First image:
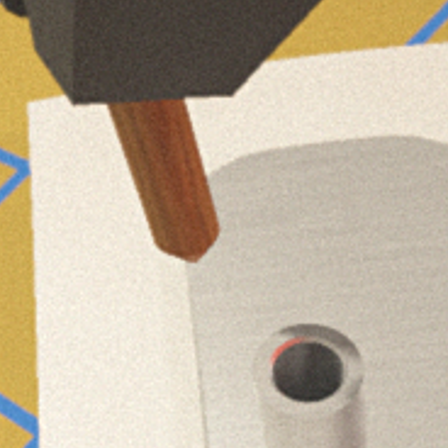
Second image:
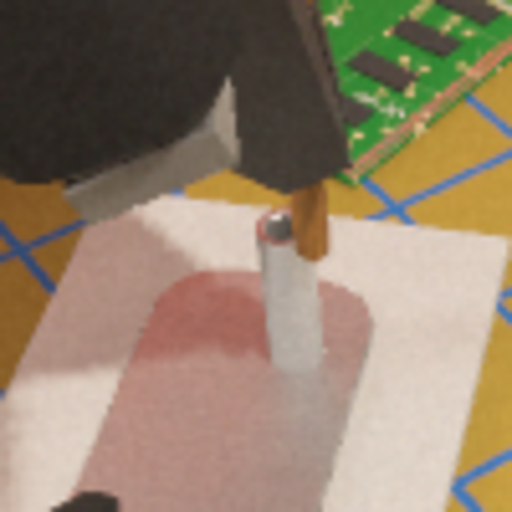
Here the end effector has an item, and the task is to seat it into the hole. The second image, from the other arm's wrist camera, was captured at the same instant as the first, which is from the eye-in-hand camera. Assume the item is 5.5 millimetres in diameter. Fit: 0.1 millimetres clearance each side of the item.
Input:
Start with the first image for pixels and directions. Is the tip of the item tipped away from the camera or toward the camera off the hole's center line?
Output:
Toward

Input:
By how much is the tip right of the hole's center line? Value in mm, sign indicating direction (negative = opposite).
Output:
-7.3

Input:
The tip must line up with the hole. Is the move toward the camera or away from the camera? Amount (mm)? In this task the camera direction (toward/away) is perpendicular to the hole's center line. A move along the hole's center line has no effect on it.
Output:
Toward, 10.6 mm

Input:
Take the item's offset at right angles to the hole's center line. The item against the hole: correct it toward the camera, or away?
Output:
toward the camera

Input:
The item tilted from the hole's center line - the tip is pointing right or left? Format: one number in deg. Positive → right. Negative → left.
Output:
1

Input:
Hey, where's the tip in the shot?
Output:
x=193, y=258

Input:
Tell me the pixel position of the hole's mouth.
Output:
x=307, y=369

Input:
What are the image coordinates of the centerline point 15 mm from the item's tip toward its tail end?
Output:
x=153, y=126

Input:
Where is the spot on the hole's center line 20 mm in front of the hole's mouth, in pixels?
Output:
x=283, y=201

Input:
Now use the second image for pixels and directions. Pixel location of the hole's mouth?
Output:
x=283, y=226

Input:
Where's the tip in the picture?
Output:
x=314, y=262

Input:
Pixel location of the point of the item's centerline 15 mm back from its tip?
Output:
x=307, y=190

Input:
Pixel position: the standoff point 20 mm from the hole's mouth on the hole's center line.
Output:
x=272, y=127

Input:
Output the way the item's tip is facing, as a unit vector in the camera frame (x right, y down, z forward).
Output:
[-0.03, 0.64, 0.77]

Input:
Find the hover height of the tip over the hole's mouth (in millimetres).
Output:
3.1 mm

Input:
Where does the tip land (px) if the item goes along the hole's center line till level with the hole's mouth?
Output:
x=315, y=276

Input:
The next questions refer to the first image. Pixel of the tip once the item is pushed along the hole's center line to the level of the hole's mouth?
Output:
x=199, y=280
